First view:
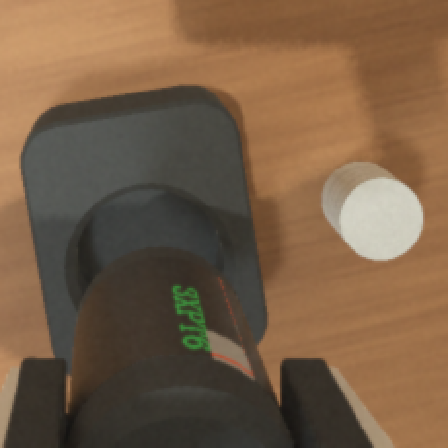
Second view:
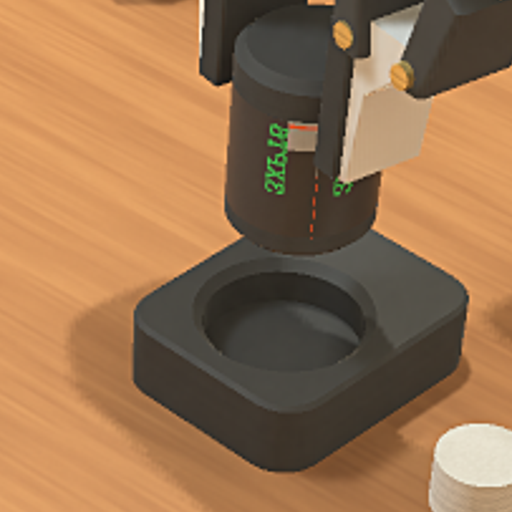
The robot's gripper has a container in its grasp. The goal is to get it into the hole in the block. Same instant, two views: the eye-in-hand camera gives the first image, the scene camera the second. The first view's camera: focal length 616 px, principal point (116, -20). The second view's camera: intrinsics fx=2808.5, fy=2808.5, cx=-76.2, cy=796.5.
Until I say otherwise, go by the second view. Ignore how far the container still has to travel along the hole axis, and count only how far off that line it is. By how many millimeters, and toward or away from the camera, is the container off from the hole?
1 mm away from the camera.

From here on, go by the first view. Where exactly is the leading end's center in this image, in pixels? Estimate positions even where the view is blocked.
(158, 322)

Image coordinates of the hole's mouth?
(150, 267)

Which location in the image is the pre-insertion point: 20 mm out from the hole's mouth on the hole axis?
(158, 325)

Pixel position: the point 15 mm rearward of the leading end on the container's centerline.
(167, 382)

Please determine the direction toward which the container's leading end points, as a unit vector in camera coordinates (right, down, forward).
[-0.01, -0.04, 1.00]

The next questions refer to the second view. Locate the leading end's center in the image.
(299, 216)

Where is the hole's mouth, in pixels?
(284, 313)

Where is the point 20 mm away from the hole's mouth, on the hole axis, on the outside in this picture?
(291, 227)

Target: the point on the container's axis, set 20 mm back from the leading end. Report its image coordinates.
(307, 125)

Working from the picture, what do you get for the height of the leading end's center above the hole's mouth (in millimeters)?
22

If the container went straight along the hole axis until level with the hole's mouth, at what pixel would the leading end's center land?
(291, 310)

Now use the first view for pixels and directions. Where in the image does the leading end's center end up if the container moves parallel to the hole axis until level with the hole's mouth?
(150, 260)

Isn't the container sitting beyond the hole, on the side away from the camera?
No

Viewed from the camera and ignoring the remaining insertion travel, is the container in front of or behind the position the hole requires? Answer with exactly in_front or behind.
in_front
